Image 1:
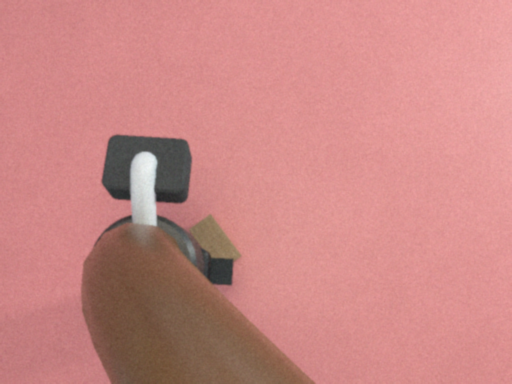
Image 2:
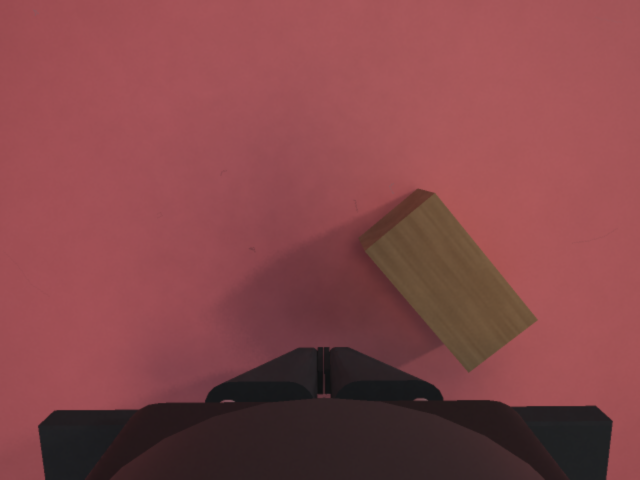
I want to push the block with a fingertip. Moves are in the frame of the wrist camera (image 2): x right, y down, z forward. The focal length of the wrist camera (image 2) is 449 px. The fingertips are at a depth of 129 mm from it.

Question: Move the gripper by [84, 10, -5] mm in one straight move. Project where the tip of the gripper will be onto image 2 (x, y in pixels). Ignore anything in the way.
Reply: [629, 398]

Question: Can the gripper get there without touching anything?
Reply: No
